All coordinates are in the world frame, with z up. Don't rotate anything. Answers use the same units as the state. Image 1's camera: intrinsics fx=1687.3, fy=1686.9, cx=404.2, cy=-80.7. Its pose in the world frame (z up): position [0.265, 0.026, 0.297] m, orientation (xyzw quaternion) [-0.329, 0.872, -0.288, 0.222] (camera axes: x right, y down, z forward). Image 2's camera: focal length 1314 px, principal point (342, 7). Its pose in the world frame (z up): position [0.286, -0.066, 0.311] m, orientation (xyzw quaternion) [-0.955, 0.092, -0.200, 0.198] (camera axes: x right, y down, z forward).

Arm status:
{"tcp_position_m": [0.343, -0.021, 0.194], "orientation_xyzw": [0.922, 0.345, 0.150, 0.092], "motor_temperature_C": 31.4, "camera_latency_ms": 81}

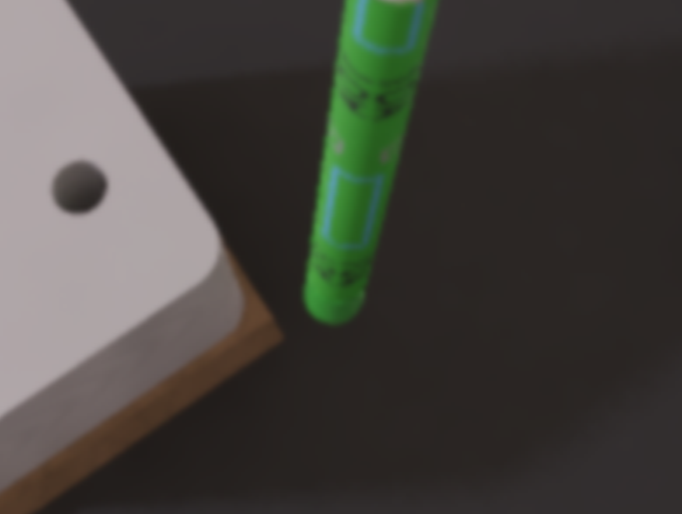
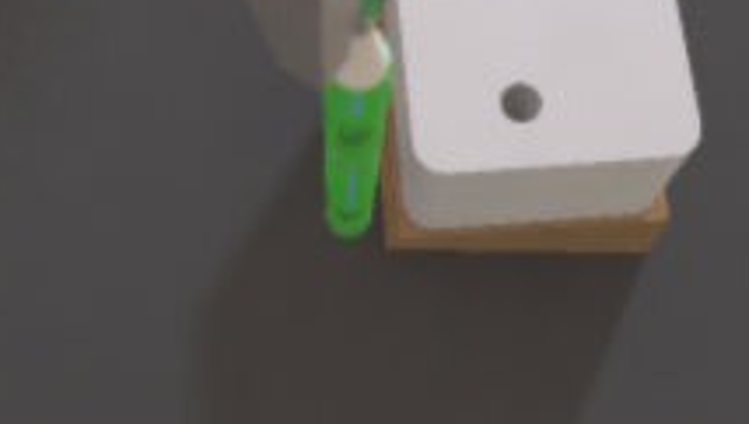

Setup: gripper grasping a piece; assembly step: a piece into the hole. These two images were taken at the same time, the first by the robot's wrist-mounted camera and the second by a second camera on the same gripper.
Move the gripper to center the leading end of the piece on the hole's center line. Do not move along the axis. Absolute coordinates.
[0.380, -0.007, 0.206]
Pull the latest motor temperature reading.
31.4 C
